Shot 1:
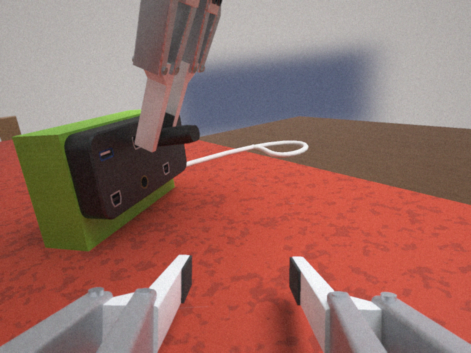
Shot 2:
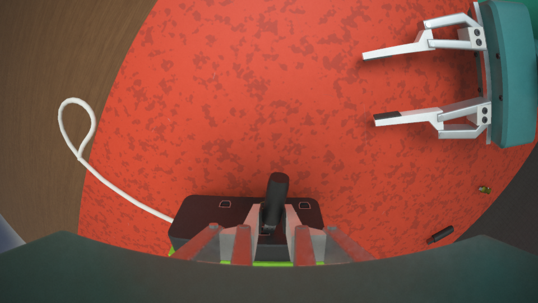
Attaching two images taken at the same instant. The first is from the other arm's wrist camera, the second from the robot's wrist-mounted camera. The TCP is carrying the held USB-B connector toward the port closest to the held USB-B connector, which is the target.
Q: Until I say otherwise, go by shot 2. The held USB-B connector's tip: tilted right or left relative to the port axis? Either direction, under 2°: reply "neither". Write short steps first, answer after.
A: Tip at [268, 229]
50 mm back along its center line: [279, 179]
If it were straight, that would be at [269, 175]
The difference has a component of 10.0 px right
At about 1.57 px/mm, that's 10.0 / 1.57 = 6.4 mm
Its tail end leans asin(6.4 / 50) = 7° that way, so its tip points left
=> Left
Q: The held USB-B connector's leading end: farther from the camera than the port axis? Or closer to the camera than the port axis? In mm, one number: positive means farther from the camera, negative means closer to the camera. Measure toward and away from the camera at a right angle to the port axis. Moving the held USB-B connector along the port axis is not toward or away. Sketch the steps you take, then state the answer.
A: Shot 2: tip at [268, 229], port at [263, 230]
Shot 1: tip at [137, 140], port at [136, 142]
Let g be the gap along the axis, d the offset away from shot 2's camera, and s the offset to the right in shot 2
s ≈ 4.1 mm
In shot 2 it looks 0.8 mm out along the axis: 0.69 g + 0.72 d - 0.01 s = 0.8
In shot 1 it looks -1.5 mm across the axis (down is positive): 0.97 d + 0.23 s = -1.5
Solving: g = 3.8 mm, d = -2.5 mm
=> -2.5
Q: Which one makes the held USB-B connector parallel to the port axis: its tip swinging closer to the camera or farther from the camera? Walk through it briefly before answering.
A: If it were straight, the held USB-B connector would be seen about 44° from end-on
It's seen about 39° from end-on
Its tail end leans 44 - 39 = 5° closer to the camera, so its tip points farther from the camera
=> Closer
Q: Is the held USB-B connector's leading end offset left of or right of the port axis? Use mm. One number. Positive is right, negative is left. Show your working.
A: Tip at [268, 229], port at [263, 230]
Gap along the axis ≈ 3.7 mm
Pushed straight in, it lands at [268, 233]
Its miss has a component of 5.3 px right
Scale that way ≈ 1.28 px/mm
Offset = 5.3 / 1.28 = 4.1 mm
=> 4.1
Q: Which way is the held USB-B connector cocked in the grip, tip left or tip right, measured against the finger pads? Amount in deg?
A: Left, 7°
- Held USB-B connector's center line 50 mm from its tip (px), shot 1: [192, 133]
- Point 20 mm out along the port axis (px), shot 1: [159, 141]
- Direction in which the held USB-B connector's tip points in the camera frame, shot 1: [-0.89, 0.04, 0.45]
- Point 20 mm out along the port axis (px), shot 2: [263, 212]
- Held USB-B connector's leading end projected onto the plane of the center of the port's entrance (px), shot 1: [133, 140]
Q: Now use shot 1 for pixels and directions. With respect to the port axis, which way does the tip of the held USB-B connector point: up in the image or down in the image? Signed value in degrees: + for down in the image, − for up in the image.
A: 4
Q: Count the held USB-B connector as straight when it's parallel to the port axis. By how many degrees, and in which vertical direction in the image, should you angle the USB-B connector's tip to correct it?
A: 4° up
